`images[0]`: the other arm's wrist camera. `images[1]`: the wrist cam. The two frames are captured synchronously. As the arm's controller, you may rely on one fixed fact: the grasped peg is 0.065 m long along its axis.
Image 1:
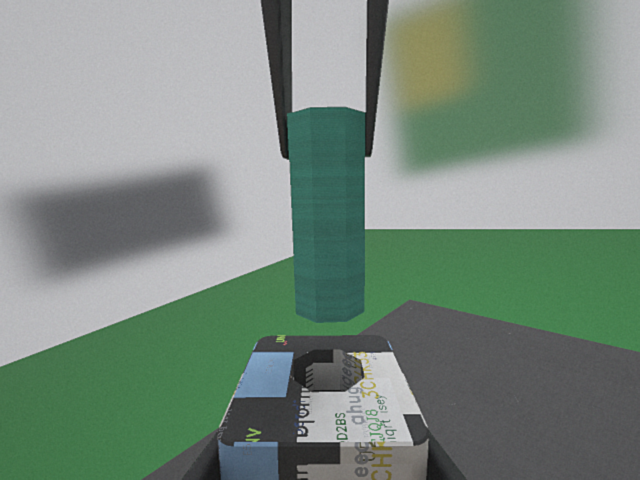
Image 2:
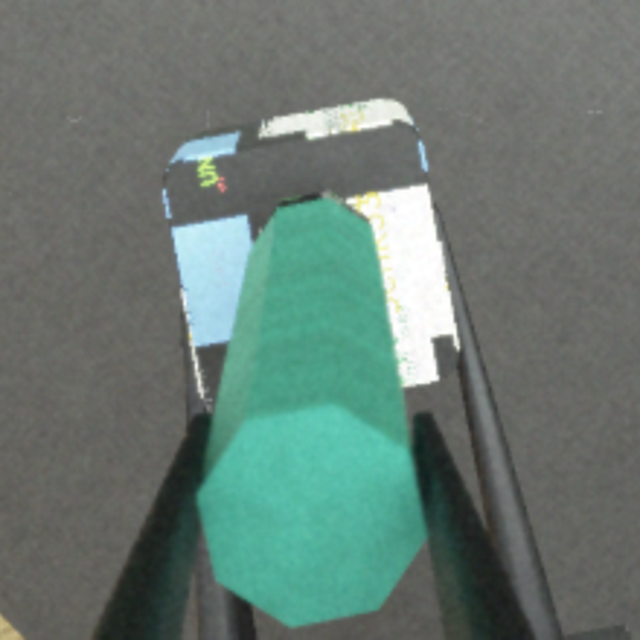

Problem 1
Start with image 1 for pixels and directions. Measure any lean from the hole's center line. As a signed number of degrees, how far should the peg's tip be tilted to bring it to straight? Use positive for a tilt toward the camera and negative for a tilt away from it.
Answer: +2°
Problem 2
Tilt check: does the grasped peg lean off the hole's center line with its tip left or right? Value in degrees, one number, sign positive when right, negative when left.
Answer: 1
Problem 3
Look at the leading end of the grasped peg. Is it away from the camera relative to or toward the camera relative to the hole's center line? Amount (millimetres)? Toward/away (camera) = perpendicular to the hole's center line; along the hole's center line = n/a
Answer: 5.7 mm away
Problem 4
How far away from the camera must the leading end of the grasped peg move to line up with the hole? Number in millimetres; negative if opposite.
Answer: -5.7
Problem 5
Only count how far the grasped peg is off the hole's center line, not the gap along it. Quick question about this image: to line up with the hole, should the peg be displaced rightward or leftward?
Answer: It should be displaced leftward.
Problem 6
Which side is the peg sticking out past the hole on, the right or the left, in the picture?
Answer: right
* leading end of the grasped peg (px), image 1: (329, 307)
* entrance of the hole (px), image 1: (327, 368)
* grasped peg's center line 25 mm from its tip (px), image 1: (328, 239)
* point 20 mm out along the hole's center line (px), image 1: (327, 314)
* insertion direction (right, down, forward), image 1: [0.01, 0.99, 0.15]
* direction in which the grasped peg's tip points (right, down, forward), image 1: [0.03, 0.98, 0.18]
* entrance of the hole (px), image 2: (316, 253)
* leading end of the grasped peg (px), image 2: (316, 264)
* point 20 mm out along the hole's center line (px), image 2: (316, 294)
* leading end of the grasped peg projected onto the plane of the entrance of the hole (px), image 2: (316, 226)
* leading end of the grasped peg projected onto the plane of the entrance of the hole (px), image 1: (329, 359)
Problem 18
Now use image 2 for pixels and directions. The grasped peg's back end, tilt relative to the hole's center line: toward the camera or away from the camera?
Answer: away
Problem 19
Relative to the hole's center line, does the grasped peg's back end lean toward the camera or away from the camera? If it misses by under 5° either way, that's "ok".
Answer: ok
